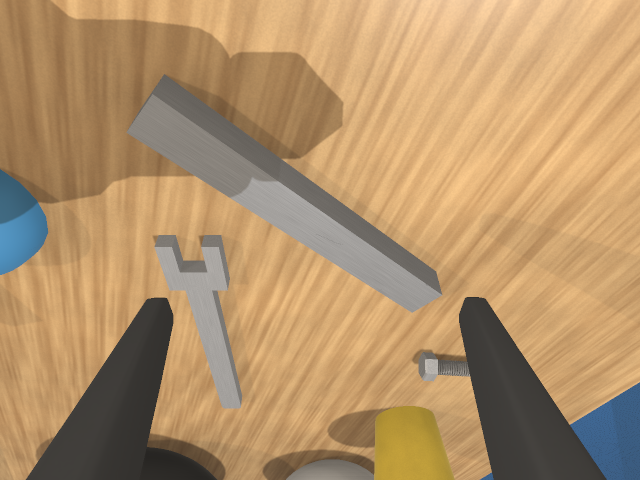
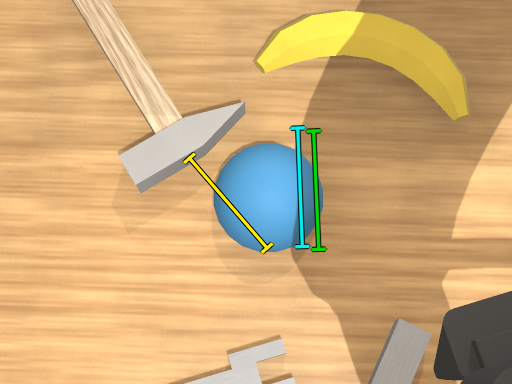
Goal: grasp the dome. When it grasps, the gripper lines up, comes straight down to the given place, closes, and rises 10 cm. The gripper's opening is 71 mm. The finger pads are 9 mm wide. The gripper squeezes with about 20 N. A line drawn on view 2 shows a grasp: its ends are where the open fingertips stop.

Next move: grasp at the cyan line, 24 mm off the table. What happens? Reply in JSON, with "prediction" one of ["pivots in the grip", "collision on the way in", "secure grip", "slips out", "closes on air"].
{"prediction": "slips out"}
